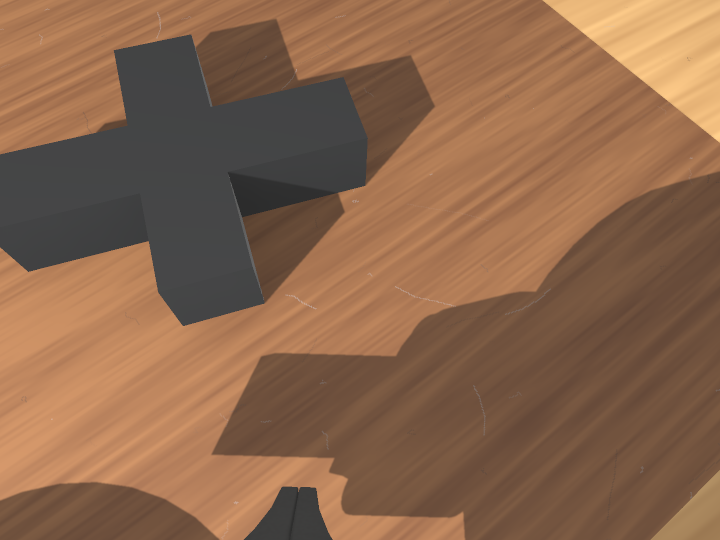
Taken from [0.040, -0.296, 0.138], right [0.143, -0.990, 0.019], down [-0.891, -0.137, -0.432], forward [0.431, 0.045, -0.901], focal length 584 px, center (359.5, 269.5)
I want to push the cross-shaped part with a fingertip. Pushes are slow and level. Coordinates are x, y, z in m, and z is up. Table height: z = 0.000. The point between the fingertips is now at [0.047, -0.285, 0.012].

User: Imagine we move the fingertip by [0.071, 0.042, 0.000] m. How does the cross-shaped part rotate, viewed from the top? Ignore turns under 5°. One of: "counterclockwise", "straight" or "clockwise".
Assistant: straight

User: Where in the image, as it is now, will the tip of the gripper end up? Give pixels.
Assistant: [189, 184]

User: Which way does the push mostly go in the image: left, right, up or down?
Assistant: up

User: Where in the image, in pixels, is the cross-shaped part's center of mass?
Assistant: [187, 173]

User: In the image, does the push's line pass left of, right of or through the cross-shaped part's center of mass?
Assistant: Through it
